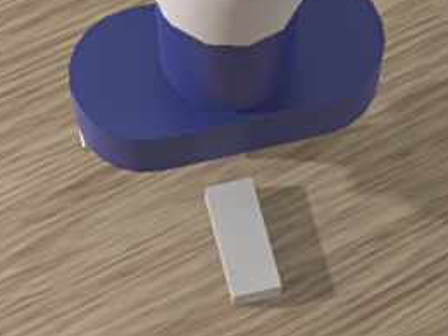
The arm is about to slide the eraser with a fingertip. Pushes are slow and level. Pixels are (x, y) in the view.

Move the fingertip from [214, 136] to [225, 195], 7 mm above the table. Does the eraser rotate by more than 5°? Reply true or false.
false
